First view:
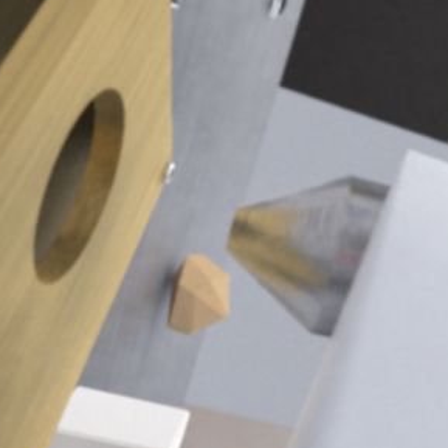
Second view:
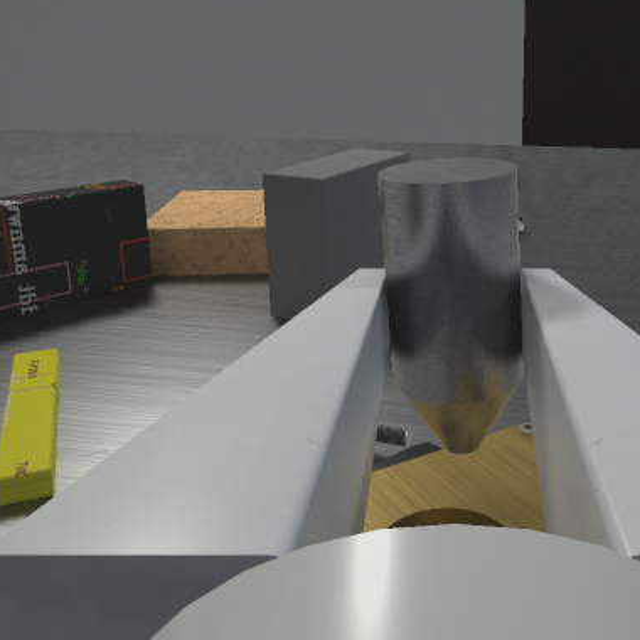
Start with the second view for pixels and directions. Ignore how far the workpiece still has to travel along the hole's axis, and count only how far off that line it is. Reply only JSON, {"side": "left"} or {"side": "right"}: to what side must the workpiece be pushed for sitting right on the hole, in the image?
{"side": "left"}

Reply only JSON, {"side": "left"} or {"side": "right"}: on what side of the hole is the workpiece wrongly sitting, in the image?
{"side": "right"}

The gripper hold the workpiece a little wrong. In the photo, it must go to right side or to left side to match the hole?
Left side

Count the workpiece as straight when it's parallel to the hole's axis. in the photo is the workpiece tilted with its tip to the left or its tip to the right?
right

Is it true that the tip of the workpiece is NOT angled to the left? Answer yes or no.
yes

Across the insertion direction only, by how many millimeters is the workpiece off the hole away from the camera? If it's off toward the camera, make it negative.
+6.0 mm

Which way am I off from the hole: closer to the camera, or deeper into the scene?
Deeper into the scene.
